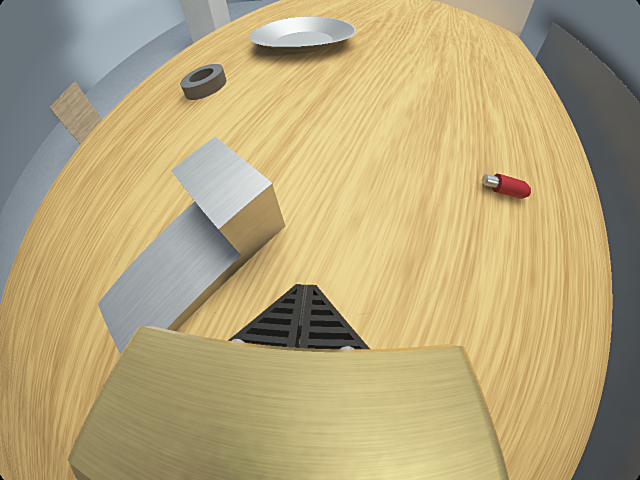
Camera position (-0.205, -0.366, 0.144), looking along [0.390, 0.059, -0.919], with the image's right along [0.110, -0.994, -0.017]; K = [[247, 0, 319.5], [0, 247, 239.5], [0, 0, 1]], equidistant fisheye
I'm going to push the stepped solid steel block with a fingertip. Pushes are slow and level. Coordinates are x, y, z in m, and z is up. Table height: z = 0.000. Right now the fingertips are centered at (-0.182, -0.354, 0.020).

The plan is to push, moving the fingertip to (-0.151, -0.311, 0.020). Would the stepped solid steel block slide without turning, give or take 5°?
No
